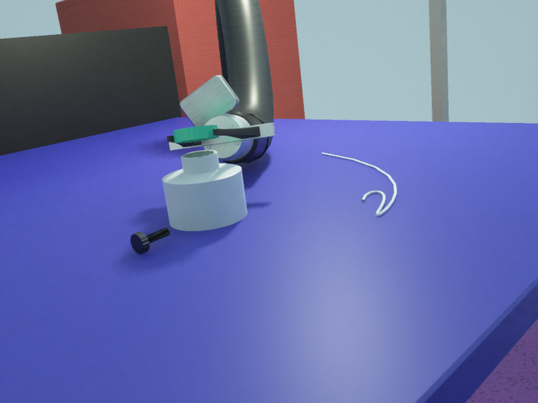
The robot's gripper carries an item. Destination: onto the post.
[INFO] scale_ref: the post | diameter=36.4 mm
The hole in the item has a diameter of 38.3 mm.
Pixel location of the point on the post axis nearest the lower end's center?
[197, 140]

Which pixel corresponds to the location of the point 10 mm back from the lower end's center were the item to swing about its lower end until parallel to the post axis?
[195, 130]

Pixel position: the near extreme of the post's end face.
[199, 157]

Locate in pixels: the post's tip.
[199, 153]

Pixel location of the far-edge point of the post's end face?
[198, 150]

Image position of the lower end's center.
[197, 140]

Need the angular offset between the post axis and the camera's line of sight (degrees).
80

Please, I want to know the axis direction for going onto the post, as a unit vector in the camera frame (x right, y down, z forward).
[0.11, 0.95, 0.28]

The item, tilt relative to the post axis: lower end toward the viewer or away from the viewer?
toward

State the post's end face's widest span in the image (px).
35

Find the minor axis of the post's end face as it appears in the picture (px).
6

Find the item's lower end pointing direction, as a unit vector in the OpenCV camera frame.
[0.13, 0.99, 0.08]

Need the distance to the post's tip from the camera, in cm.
54.5 cm

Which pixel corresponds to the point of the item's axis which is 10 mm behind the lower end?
[195, 130]

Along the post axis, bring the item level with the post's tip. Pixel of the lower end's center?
[199, 153]

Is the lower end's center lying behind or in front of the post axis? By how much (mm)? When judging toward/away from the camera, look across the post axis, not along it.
Can't tell exactly from this view: somewhere between 4.0 mm in front and 19.0 mm behind. A closer look or another angle would help.

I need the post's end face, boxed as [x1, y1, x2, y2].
[181, 150, 216, 158]

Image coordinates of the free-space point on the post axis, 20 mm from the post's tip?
[196, 134]

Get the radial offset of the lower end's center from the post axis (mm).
0.2
